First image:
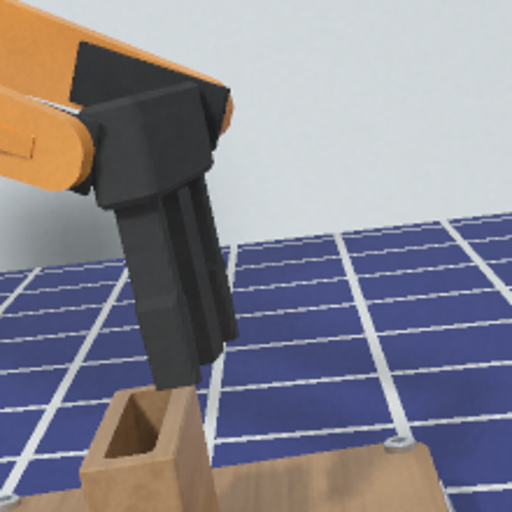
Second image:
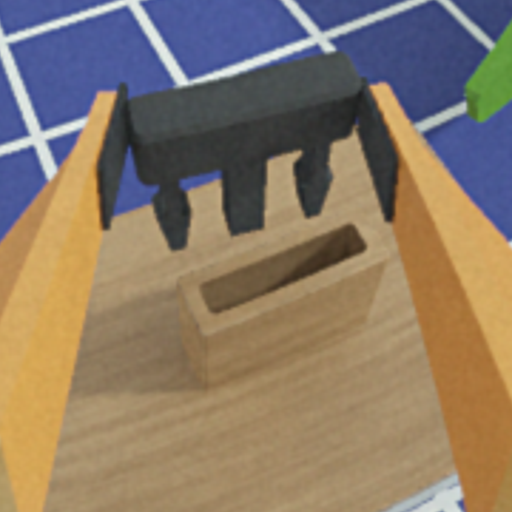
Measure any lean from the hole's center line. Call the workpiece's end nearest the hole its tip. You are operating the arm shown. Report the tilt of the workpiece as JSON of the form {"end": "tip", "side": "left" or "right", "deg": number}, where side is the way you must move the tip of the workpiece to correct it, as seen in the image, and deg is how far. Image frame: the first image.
{"end": "tip", "side": "left", "deg": 2}
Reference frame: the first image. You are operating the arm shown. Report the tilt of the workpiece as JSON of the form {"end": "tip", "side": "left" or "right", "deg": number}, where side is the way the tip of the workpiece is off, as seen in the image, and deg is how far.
{"end": "tip", "side": "right", "deg": 2}
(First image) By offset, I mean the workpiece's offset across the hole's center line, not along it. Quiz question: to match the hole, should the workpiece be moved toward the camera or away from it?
Toward it
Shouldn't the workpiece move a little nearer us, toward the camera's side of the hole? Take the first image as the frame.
Yes
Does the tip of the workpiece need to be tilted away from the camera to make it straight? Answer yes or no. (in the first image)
yes
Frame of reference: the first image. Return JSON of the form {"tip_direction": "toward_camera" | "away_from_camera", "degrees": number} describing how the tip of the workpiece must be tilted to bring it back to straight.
{"tip_direction": "away_from_camera", "degrees": 2}
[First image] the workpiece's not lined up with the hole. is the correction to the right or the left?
to the left
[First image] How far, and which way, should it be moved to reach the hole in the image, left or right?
11 mm left
